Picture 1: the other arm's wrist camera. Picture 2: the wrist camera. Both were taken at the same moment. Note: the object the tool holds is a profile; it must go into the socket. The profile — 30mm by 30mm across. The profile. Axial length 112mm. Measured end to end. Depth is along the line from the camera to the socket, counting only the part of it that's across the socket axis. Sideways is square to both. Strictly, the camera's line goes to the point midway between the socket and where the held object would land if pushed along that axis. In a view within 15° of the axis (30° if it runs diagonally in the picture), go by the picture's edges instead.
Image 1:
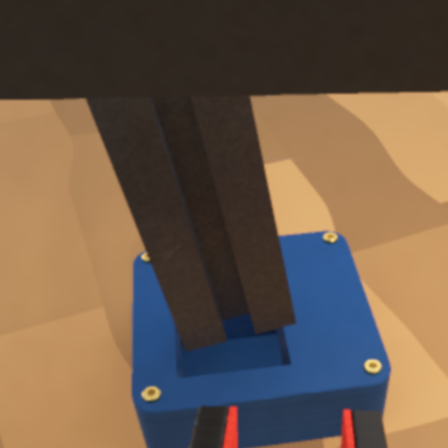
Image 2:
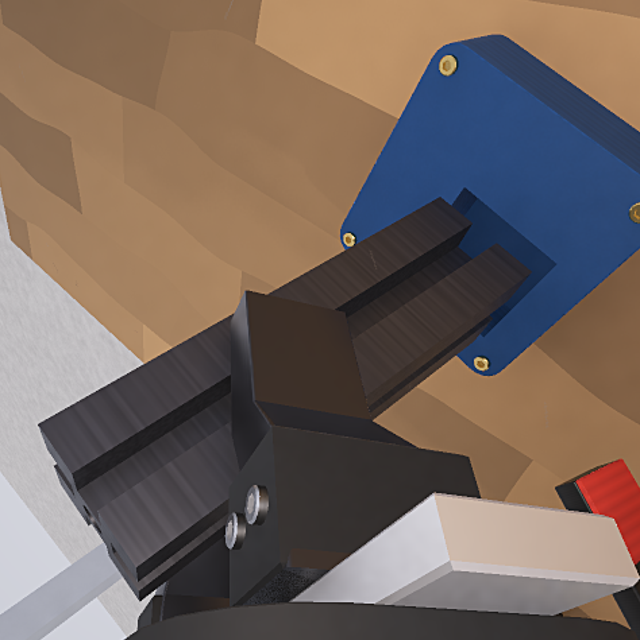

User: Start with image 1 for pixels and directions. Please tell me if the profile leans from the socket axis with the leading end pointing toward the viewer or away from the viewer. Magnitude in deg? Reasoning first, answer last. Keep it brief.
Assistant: If it were straight, the profile would be seen about 47° from end-on
It's seen about 49° from end-on
Its tail end leans 49 - 47 = 2° away from the viewer, so its leading end points toward the viewer
Final answer: 2° toward
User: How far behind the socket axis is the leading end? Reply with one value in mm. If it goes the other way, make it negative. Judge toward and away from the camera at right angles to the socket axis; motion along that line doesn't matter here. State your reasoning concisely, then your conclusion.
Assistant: Image 1: leading end at [233, 301], socket at [229, 331]
Image 2: leading end at [457, 272], socket at [474, 265]
Let g be the gap along the axis, d the offset away from image 1's camera, and s the offset to the right in image 1
s ≈ 2.1 mm
In image 1 it looks 8.1 mm out along the axis: 0.7 g + 0.71 d - 0.01 s = 8.1
In image 2 it looks -1.0 mm across the axis (down is positive): -0.97 d - 0.22 s = -1.0
Solving: g = 11.0 mm, d = 0.6 mm
Final answer: 0.6
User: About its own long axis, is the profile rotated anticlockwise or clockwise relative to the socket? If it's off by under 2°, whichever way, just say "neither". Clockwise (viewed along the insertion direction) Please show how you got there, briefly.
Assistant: Across its leading end, its midline runs from [181, 314] to [285, 287]
Matched to the socket, that would run from [181, 312] to [285, 289]
So it's rolled about 3° anticlockwise
Final answer: anticlockwise
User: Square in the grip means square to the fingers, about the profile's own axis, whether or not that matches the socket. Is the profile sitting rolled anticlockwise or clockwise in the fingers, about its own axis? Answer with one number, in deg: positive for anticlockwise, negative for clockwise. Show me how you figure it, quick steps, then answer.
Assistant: Across its leading end, its midline runs from [181, 314] to [285, 287]
Square in the fingers, that would run from [181, 313] to [285, 289]
So it's rolled about 2° anticlockwise
Final answer: 2
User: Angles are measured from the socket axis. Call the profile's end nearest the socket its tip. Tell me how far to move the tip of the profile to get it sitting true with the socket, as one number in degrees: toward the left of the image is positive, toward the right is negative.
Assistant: 8°
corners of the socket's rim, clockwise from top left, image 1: [172, 300], [275, 289], [291, 364], [176, 378]
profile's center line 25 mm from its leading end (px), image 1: [212, 228]
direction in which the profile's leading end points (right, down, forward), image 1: [0.16, 0.67, 0.72]
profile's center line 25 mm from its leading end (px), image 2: [397, 313]
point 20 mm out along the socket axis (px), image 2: [437, 290]
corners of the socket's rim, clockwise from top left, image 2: [464, 186], [557, 264], [483, 337], [407, 267]
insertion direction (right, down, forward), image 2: [0.71, -0.42, 0.57]
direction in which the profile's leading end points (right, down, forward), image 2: [0.76, -0.48, 0.44]
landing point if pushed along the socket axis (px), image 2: [477, 259]
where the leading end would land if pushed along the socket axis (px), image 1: [236, 328]
